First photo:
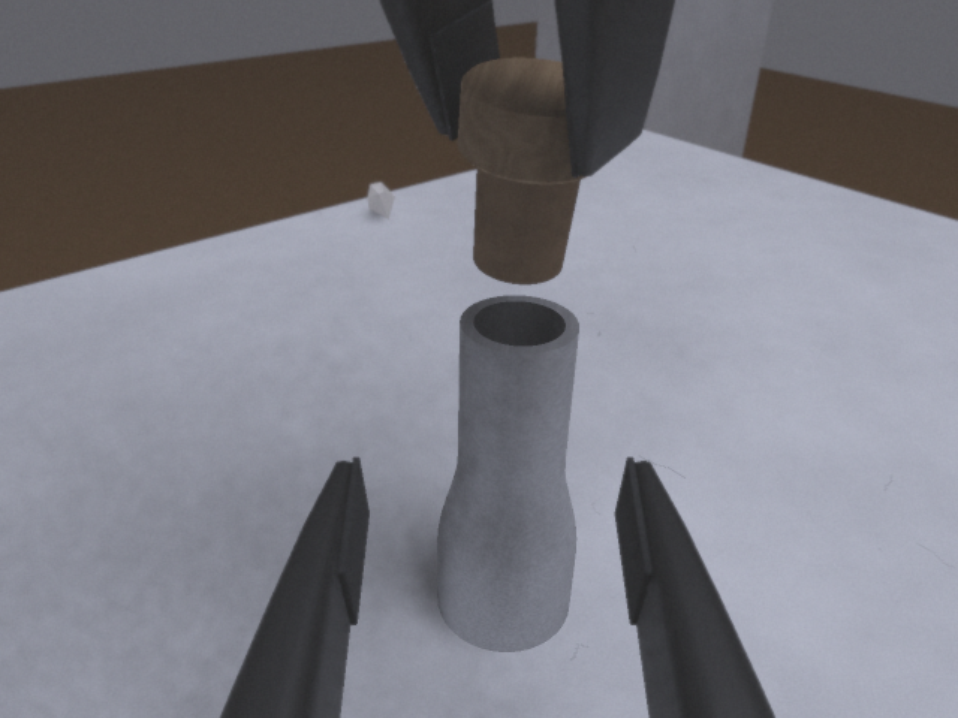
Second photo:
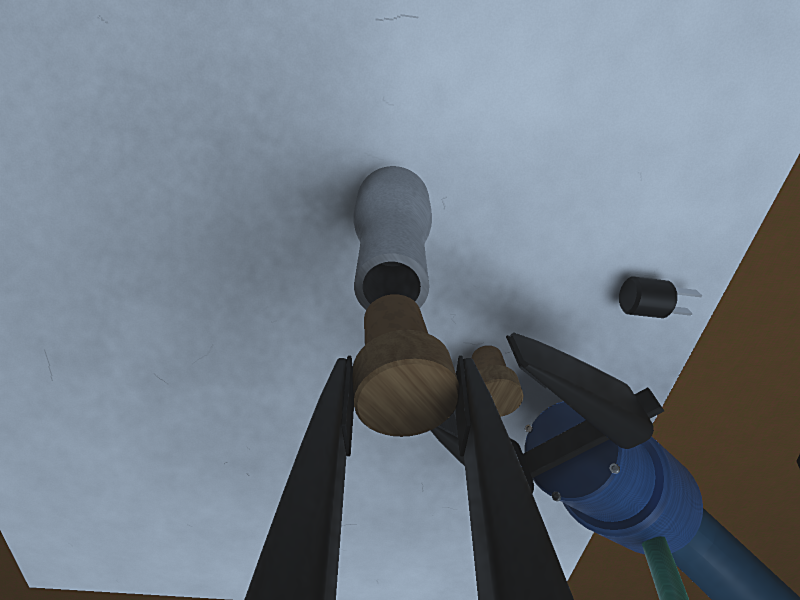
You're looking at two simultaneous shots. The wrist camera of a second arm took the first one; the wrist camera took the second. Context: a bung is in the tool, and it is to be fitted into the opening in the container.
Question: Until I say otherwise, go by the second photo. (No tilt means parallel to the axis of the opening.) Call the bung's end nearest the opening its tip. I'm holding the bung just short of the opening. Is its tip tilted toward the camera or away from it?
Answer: Toward the camera.
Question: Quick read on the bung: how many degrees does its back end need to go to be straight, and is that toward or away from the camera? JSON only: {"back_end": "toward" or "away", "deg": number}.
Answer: {"back_end": "toward", "deg": 2.6}
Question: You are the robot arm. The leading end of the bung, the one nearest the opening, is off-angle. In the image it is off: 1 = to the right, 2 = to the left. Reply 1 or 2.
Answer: 2
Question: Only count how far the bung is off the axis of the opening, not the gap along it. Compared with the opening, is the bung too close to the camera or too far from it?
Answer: Too far
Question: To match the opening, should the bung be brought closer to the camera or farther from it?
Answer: Closer
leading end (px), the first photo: (517, 260)
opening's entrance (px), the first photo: (519, 322)
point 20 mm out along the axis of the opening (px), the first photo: (524, 244)
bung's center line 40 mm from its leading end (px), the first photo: (540, 81)
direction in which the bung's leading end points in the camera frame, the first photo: [-0.08, 0.78, 0.62]
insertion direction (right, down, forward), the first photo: [-0.02, 0.85, 0.53]
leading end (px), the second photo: (392, 318)
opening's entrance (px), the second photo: (391, 287)
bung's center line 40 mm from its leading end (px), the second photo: (408, 402)
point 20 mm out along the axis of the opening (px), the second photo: (391, 316)
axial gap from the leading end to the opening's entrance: 17.3 mm
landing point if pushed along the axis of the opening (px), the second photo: (393, 293)
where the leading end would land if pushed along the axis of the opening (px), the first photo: (514, 327)
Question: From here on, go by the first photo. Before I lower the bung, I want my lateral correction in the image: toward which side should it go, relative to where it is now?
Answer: The right.
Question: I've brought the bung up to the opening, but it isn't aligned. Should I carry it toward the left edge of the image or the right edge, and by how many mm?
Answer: The right edge, 1.2 mm
